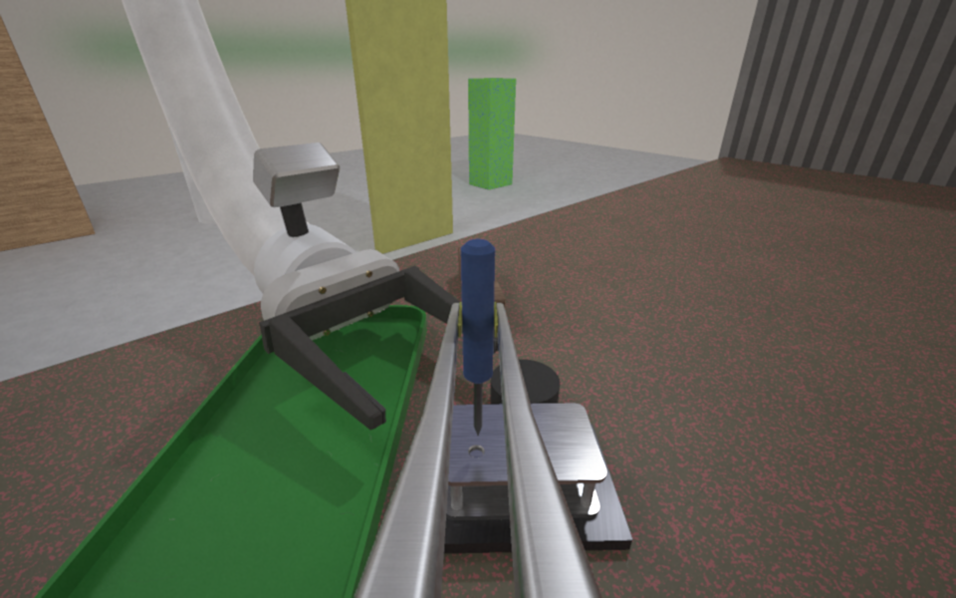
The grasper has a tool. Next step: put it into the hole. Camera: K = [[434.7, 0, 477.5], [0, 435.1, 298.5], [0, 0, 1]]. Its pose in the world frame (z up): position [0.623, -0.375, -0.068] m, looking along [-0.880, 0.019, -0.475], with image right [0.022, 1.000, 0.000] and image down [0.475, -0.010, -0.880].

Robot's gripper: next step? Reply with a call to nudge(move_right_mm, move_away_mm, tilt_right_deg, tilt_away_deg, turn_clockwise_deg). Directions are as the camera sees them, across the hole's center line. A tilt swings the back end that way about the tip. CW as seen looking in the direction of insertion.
nudge(-0.7, 0.0, 0, 0, 0)
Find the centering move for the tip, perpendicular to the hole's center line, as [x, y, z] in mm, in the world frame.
[0.0, -0.7, 0.0]
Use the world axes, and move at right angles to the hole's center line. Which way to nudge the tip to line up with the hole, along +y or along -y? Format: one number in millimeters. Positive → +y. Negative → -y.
-0.7
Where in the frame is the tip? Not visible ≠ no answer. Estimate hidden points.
(478,435)
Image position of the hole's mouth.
(476,451)
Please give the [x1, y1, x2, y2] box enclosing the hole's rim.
[469, 445, 483, 456]
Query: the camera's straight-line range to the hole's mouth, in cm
20.1 cm
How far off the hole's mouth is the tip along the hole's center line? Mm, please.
9.4 mm
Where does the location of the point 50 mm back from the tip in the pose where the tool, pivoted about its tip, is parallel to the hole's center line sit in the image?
(478,336)
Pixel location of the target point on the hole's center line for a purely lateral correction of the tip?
(476,435)
